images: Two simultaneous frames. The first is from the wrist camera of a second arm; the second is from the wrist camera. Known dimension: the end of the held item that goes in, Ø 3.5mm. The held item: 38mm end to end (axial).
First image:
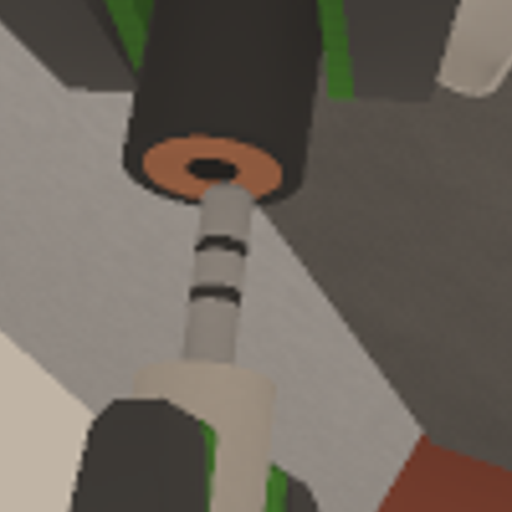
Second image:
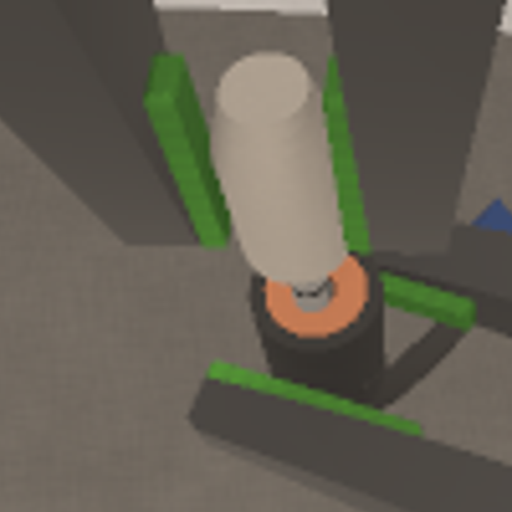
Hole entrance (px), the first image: (212, 169)
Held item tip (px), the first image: (229, 190)
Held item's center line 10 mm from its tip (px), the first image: (211, 325)
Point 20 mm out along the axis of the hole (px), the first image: (173, 442)
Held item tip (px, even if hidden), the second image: (313, 298)
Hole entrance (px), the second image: (315, 290)
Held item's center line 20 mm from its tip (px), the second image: (290, 202)
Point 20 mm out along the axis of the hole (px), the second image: (301, 196)
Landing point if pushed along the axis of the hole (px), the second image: (314, 305)
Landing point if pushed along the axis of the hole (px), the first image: (233, 167)

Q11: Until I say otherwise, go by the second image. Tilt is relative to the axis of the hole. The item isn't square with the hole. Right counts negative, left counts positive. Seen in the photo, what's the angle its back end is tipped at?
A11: 2°

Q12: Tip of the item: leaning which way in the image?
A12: Right

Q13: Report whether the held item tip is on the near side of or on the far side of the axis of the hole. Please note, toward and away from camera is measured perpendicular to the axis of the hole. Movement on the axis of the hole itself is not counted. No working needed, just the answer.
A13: Near side

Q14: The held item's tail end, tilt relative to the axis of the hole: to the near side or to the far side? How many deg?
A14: 0°

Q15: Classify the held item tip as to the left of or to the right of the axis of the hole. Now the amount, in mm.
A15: Left, 0.4 mm
